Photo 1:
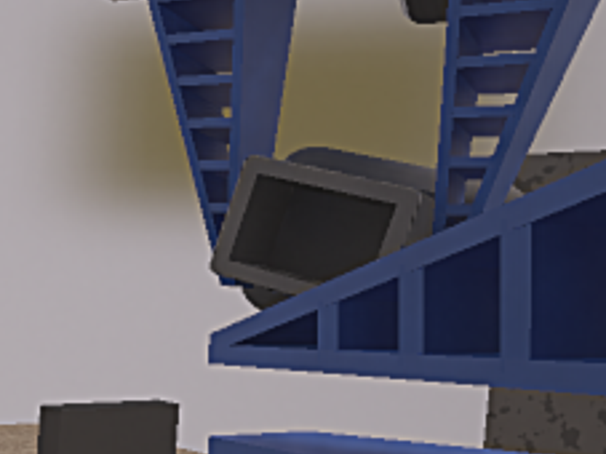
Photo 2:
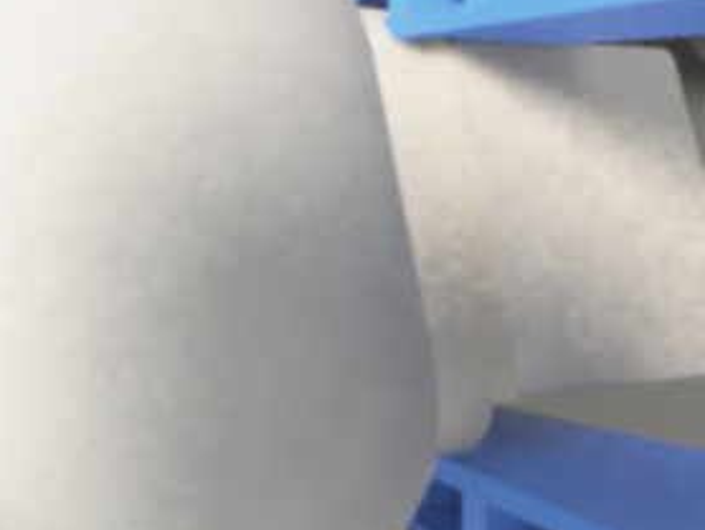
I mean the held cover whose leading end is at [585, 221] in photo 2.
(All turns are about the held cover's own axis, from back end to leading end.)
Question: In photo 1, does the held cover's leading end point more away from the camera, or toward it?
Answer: Toward
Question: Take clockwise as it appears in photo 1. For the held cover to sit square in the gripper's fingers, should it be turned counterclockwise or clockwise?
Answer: Counterclockwise
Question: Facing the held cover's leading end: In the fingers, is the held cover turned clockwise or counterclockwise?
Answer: Clockwise
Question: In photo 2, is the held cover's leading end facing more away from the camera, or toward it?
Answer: Away
